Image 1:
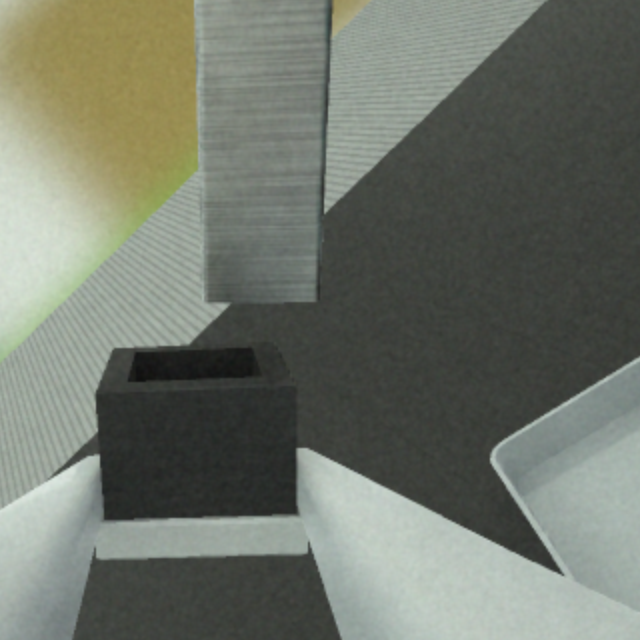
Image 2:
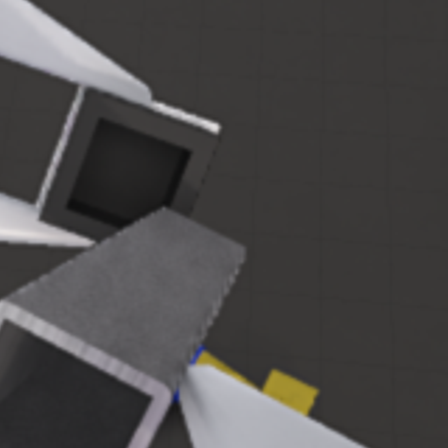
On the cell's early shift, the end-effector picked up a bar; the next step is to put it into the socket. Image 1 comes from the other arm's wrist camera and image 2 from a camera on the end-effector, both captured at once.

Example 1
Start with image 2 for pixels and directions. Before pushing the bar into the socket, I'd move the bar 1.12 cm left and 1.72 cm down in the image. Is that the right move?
No. That move goes the wrong way. Swing the bar's rear end 11° right and 3° down in the image, pivoting on its tip. Roll it 5° counterclockwise, as seen from its rear end. Shift the bar 1.12 cm left and 1.72 cm up in the image. Then push it straight in.

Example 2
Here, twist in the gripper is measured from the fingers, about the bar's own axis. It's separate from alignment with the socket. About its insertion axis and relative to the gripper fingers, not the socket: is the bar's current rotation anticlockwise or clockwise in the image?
clockwise

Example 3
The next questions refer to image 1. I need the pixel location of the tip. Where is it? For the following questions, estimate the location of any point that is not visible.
x=260, y=282

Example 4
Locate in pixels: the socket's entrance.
x=193, y=363

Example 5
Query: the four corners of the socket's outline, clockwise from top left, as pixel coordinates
x=135, y=352, x=252, y=347, x=262, y=376, x=127, y=382

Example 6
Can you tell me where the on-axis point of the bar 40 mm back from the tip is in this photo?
x=262, y=41

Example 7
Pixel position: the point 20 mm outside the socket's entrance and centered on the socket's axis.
x=189, y=241

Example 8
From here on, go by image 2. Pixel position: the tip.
x=182, y=270

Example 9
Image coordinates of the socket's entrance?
x=128, y=180

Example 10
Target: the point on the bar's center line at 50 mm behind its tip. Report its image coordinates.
x=147, y=309

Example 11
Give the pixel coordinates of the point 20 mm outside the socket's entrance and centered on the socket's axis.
x=131, y=192

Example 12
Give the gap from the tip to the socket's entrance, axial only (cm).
1.05 cm

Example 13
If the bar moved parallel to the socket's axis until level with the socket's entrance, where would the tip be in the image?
x=179, y=261

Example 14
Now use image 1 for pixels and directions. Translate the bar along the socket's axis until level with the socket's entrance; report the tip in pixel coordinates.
x=261, y=339

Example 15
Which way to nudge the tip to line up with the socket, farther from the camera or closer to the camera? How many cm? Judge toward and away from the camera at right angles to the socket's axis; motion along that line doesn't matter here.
Closer, 1.68 cm

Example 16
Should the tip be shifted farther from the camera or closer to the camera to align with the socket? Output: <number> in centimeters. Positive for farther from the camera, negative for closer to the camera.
-1.68
